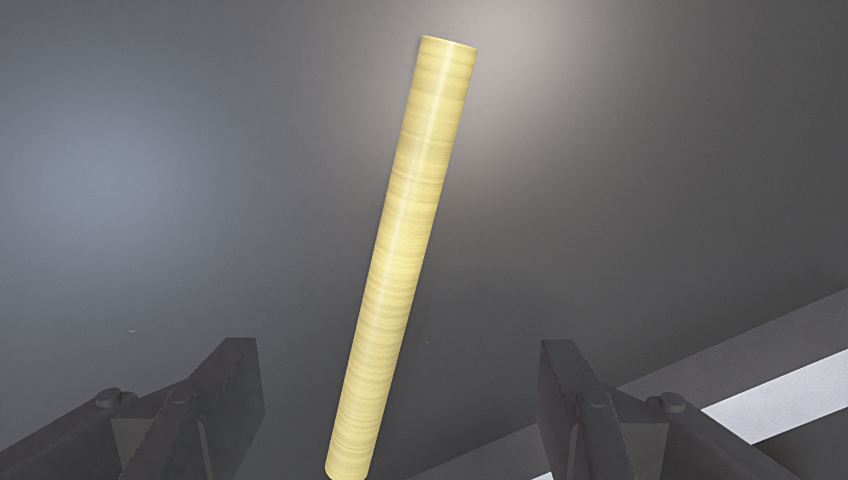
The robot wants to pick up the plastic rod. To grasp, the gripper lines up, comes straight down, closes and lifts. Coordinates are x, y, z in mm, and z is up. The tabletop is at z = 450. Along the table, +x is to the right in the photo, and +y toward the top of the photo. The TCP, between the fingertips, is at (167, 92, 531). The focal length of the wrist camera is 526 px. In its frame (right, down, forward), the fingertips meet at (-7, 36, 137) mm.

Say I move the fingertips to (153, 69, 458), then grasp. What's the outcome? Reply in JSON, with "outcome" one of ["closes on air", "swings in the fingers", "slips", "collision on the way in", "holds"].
{"outcome": "holds"}

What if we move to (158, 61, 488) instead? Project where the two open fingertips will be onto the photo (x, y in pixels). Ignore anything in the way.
(283, 380) and (485, 382)

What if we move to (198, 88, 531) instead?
(380, 391) and (658, 393)
